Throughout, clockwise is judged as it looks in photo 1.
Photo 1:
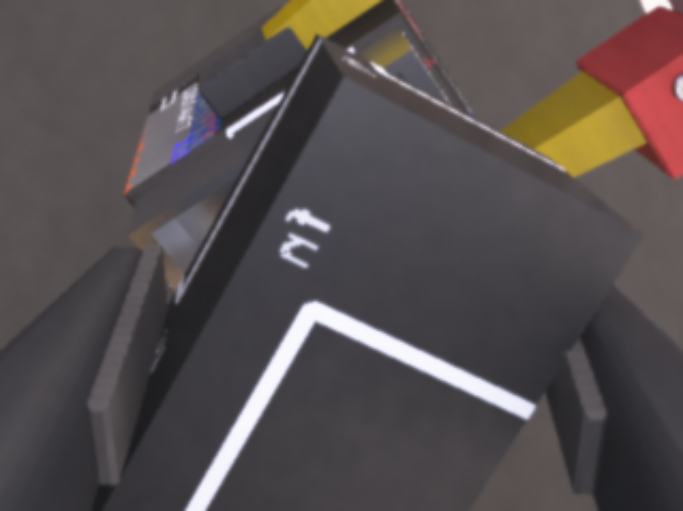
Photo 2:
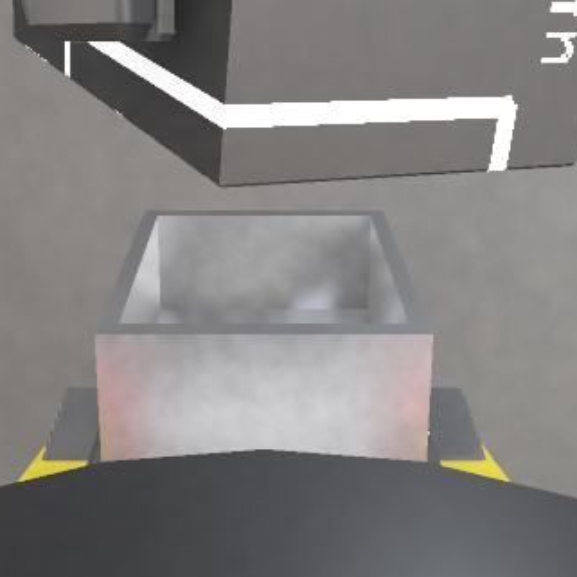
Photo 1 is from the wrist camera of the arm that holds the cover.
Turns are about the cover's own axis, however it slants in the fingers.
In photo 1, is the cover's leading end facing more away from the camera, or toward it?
Away
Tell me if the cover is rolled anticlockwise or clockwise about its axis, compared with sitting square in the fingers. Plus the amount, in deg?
29 deg clockwise
